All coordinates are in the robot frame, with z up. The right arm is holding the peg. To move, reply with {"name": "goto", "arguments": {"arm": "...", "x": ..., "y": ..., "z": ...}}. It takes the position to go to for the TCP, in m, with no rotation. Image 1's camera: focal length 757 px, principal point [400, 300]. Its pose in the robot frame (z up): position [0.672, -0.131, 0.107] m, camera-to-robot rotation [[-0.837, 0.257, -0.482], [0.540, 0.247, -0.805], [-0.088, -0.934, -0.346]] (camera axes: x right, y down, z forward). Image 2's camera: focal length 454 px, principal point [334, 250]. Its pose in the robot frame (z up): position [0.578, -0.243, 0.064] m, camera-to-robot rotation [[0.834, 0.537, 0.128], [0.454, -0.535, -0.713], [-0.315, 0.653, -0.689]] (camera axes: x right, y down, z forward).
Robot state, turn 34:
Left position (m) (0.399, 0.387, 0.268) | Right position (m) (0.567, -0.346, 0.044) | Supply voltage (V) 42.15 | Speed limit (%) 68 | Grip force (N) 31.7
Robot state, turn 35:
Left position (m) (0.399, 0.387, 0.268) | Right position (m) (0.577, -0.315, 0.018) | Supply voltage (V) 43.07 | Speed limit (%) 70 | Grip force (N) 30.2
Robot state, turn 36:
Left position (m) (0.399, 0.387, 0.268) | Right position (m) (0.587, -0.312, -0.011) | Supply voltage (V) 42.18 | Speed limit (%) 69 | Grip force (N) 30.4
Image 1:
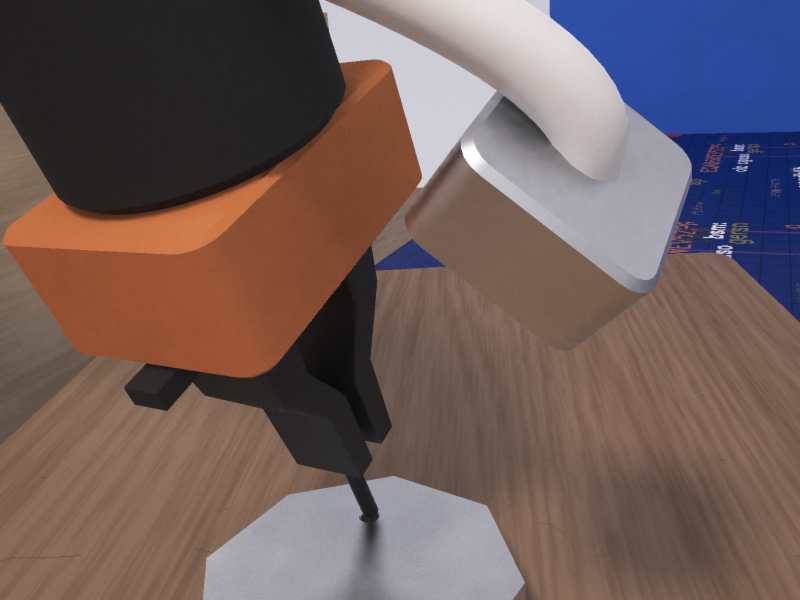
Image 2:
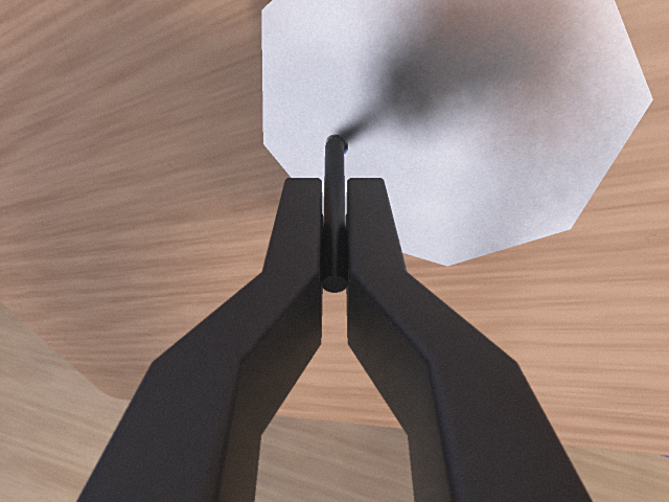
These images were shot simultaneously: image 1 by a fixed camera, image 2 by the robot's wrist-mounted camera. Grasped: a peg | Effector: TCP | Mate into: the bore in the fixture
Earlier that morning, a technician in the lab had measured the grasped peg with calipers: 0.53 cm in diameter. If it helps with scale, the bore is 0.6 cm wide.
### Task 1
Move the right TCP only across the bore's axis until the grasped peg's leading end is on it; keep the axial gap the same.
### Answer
{"name": "goto", "arguments": {"arm": "right", "x": 0.587, "y": -0.313, "z": -0.011}}
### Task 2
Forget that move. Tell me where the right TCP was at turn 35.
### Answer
(0.577, -0.315, 0.018)
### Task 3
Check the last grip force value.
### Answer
30.4 N
